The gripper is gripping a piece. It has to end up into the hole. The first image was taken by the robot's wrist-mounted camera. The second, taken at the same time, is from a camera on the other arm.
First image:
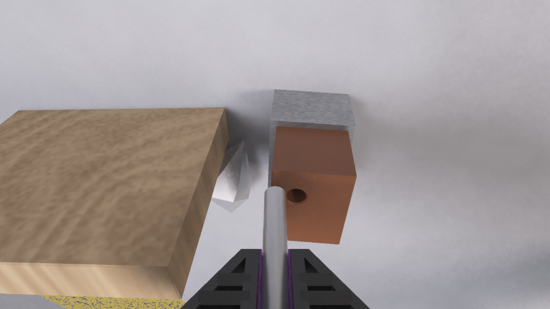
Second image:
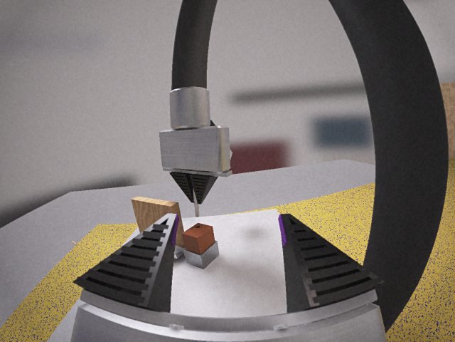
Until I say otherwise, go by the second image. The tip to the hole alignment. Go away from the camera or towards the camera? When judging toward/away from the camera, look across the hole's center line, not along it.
Towards

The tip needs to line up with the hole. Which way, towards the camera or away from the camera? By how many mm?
14.8 mm towards

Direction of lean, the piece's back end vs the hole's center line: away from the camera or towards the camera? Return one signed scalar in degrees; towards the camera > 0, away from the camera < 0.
2

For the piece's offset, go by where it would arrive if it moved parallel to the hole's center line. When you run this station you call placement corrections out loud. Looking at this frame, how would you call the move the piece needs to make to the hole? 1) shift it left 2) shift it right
1

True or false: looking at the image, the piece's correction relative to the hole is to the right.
False

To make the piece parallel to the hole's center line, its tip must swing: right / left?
Right

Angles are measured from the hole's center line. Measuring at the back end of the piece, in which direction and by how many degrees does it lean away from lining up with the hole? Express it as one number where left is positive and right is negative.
-3°
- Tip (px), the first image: (275, 194)
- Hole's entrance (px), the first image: (296, 196)
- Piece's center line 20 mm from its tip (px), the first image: (275, 243)
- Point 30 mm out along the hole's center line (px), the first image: (294, 264)
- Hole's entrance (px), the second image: (197, 226)
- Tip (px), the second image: (197, 216)
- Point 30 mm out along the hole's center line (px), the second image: (194, 209)
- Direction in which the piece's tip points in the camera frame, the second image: [0.04, 0.98, 0.19]
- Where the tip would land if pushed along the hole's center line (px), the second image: (198, 222)
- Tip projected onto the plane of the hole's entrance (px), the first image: (277, 170)

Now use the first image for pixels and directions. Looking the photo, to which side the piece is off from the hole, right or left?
Left

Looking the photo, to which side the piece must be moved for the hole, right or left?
Right

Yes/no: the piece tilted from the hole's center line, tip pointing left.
Yes

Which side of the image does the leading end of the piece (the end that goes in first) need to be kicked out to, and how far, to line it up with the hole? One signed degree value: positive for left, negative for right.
-4°
